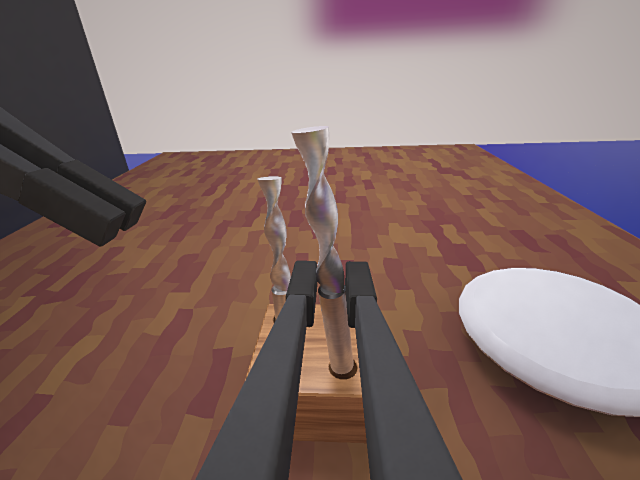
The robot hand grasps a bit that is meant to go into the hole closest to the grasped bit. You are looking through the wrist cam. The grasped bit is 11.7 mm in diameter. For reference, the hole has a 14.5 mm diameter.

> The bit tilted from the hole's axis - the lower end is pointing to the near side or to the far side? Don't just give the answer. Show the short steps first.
Lower end at (342, 365)
50 mm back along its center line: (332, 292)
If it were straight, that would be at (341, 285)
The difference has a component of 6.7 px to the near side
At about 1.43 px/mm, that's 6.7 / 1.43 = 4.7 mm
Its back end leans asin(4.7 / 50) = 5° that way, so its lower end points to the far side
Final answer: far side
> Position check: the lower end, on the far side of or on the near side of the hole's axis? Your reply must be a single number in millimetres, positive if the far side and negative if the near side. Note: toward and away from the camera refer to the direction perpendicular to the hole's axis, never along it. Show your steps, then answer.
Lower end at (342, 365), hole at (343, 367)
Gap along the axis ≈ 1.7 mm
Pushed straight in, it lands at (342, 367)
Its miss has a component of 0.6 px to the near side
Scale that way ≈ 1.61 px/mm
Offset = 0.6 / 1.61 = 0.4 mm
Final answer: -0.4
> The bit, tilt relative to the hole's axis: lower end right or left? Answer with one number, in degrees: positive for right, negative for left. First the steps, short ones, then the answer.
Lower end at (342, 365)
50 mm back along its center line: (332, 292)
If it were straight, that would be at (341, 285)
The difference has a component of 9.6 px left
At about 2.34 px/mm, that's 9.6 / 2.34 = 4.1 mm
Its back end leans asin(4.1 / 50) = 5° that way, so its lower end points right
Final answer: 5
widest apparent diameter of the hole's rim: 28 px
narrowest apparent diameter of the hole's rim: 23 px
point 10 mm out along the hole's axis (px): (343, 353)
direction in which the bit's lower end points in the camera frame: [0.12, 0.83, 0.55]
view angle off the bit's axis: 35 degrees
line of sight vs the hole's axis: 40 degrees
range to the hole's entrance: 17.9 cm
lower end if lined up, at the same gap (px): (343, 364)
